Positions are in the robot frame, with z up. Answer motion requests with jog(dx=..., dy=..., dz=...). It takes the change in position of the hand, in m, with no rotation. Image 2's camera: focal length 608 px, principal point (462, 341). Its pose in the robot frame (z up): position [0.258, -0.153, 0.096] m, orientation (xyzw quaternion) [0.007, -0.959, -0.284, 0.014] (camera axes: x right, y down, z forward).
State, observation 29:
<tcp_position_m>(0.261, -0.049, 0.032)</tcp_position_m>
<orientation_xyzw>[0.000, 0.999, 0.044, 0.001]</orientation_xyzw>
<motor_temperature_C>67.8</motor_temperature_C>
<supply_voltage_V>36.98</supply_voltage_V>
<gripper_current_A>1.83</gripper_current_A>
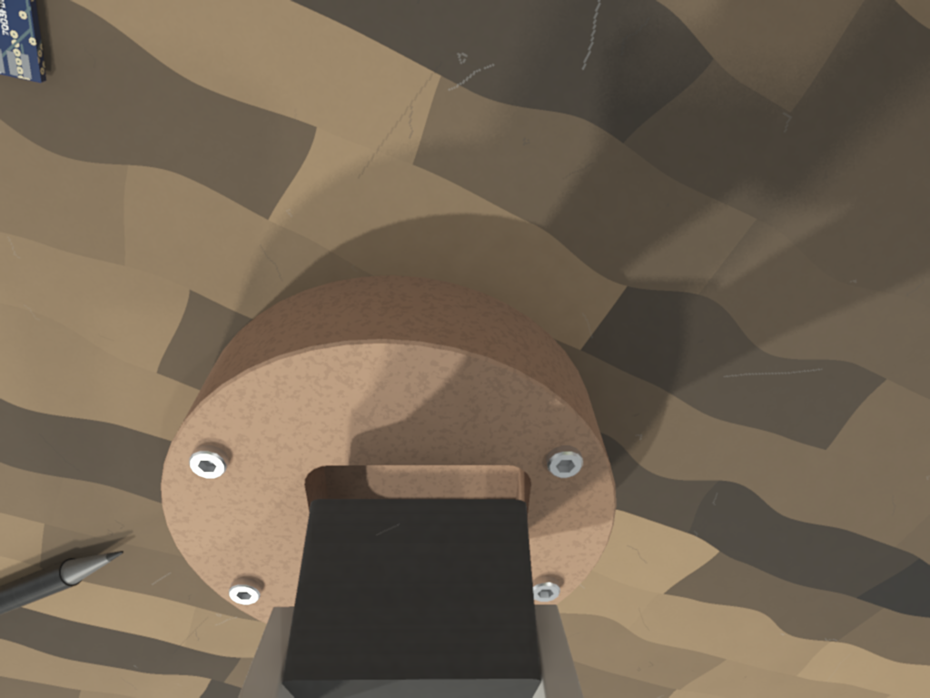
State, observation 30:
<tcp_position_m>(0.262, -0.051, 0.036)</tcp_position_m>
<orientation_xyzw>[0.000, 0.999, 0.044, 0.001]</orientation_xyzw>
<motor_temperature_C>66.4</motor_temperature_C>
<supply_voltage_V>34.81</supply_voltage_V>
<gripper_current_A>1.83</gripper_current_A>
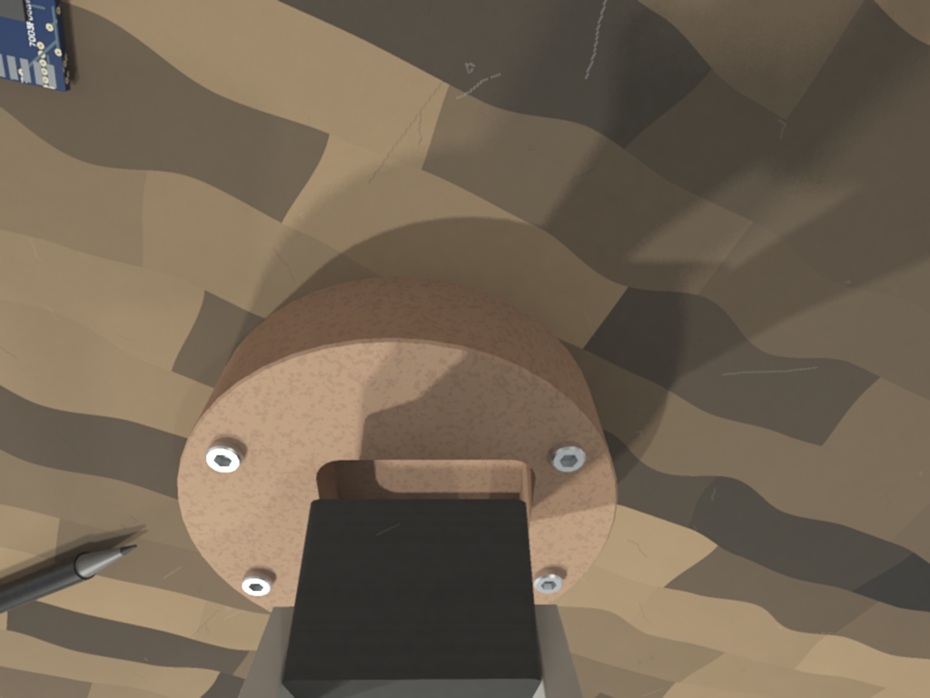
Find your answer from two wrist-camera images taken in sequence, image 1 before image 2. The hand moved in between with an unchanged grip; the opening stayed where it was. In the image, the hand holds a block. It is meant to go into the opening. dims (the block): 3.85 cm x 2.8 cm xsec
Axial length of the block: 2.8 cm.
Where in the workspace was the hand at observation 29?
(0.261, -0.049, 0.032)
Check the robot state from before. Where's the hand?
(0.262, -0.051, 0.036)
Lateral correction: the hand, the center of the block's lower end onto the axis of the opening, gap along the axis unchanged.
jog(dx=-0.001, dy=0.008, dz=0.000)
